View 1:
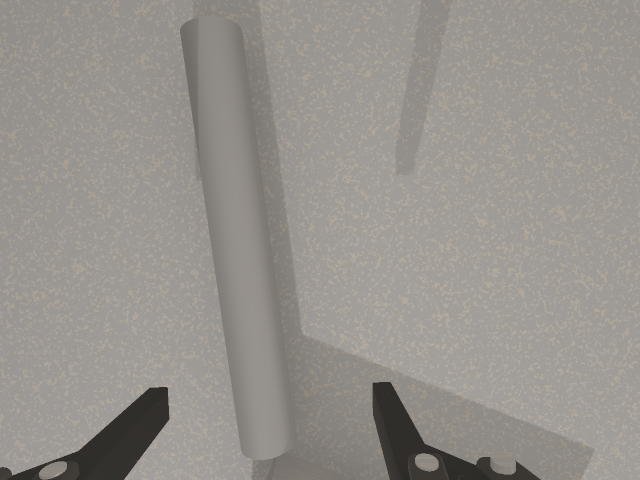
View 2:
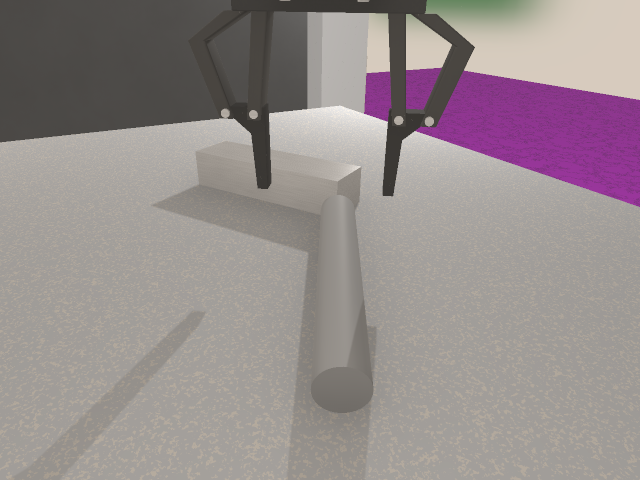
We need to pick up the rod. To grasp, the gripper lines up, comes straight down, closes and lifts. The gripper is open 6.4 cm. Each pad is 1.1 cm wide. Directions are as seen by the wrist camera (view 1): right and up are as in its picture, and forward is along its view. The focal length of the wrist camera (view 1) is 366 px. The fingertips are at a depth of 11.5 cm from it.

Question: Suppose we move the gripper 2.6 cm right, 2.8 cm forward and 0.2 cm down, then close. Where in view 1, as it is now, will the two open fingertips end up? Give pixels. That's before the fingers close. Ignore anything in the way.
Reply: (264, 375) and (428, 372)

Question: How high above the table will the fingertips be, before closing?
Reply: 0.9 cm

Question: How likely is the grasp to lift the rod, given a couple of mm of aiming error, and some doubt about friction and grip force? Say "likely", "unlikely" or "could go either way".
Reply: unlikely

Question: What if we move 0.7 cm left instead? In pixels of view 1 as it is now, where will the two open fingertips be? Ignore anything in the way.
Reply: (146, 403) and (350, 399)

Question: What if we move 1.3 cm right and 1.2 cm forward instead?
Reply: (221, 388) and (406, 384)

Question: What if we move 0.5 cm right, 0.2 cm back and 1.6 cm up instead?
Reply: (182, 356) and (390, 351)

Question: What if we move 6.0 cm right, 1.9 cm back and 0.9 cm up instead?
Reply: (367, 399) and (611, 394)
